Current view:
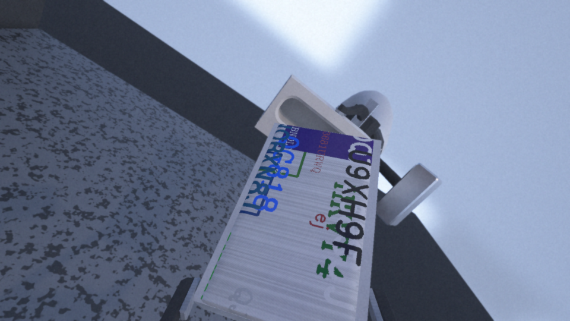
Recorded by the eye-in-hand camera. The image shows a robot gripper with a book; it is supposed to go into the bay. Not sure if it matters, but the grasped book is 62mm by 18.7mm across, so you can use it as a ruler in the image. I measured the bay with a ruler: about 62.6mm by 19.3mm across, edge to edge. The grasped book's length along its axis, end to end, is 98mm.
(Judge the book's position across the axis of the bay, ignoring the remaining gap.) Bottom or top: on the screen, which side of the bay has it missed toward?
top

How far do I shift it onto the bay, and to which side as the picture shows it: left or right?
1.7 mm to the left

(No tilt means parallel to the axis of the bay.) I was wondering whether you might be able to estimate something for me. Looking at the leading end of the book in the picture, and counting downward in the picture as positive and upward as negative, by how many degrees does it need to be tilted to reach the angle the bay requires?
+29°

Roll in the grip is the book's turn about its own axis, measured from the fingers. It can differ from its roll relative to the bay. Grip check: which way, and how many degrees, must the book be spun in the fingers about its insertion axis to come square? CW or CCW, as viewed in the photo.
CW 4°

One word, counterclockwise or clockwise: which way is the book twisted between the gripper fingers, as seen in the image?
counterclockwise

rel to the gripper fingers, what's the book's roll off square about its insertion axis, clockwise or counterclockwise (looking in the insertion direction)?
counterclockwise

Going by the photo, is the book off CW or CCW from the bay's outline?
It's off 35° CCW.

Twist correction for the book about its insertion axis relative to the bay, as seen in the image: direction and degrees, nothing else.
clockwise 35°

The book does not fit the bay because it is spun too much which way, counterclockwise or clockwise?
counterclockwise

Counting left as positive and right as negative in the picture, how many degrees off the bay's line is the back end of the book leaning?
15°

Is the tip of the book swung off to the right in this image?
Yes.
